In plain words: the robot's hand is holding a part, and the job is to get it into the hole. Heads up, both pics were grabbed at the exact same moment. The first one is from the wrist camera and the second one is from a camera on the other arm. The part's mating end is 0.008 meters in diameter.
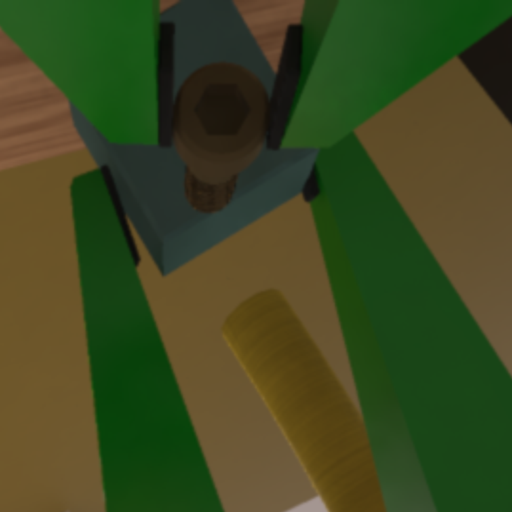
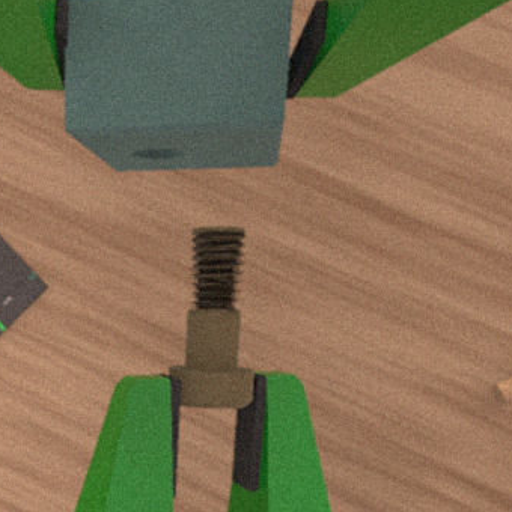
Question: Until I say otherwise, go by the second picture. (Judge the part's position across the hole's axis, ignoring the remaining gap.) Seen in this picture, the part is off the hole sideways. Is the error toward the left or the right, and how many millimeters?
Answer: Toward the right, 10 mm
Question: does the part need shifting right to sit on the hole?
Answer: no
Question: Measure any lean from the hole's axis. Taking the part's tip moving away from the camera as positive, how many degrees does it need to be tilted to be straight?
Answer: -2°
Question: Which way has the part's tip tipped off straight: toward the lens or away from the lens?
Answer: Away from the lens, by 2°.
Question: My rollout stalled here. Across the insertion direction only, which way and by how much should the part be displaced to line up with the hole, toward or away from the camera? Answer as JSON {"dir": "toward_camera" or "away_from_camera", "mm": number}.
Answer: {"dir": "away_from_camera", "mm": 19}
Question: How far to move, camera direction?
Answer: 19 mm away from the camera.
